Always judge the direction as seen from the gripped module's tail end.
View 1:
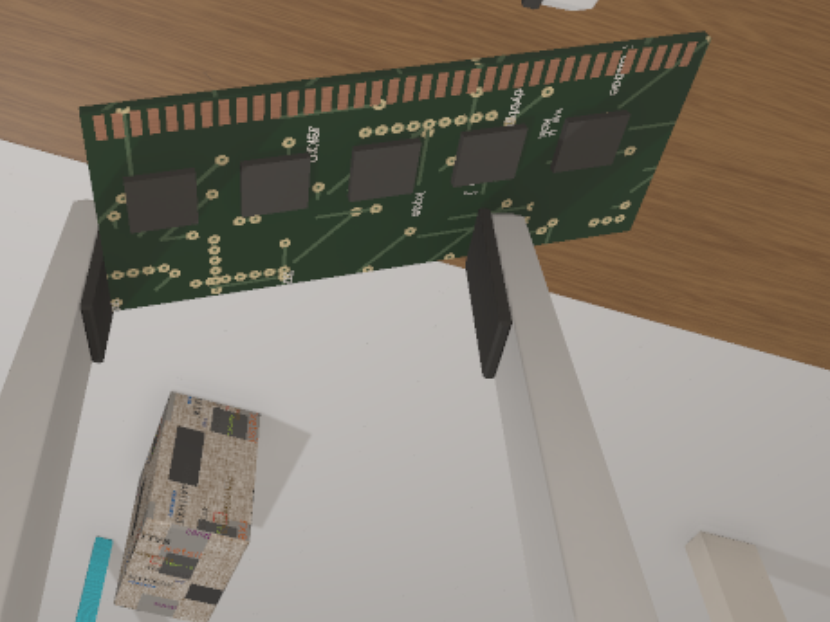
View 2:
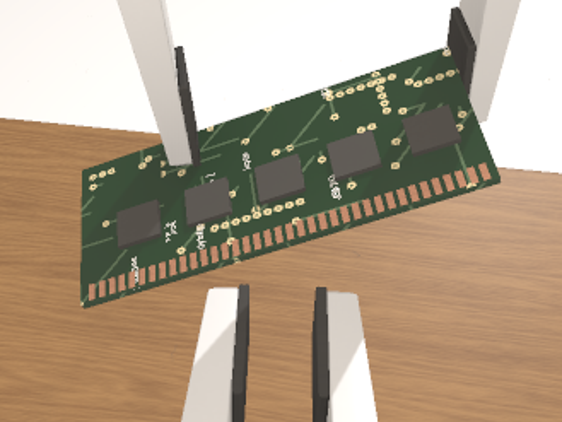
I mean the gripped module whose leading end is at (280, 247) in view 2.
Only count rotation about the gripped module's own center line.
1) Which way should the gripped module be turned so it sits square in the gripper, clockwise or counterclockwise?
Counterclockwise
